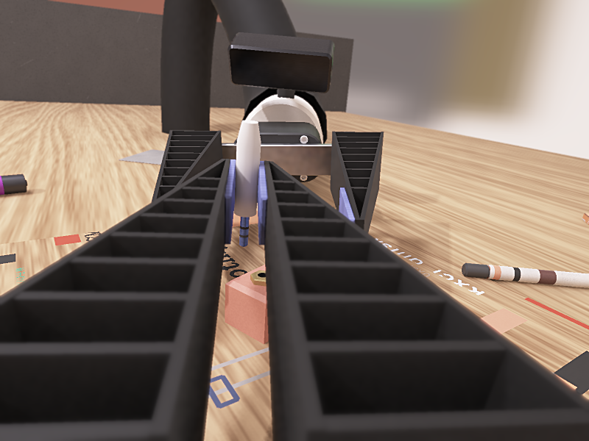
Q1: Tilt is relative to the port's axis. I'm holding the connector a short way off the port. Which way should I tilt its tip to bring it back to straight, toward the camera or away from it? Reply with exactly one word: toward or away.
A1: toward
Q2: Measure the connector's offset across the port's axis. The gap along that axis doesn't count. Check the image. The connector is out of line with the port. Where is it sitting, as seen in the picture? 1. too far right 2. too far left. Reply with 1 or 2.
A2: 2
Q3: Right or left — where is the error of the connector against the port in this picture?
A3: Left
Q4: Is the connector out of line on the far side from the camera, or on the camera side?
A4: On the far side from the camera, 2 mm.
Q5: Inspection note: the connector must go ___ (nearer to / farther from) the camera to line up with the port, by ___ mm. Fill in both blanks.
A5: Nearer to, 2 mm
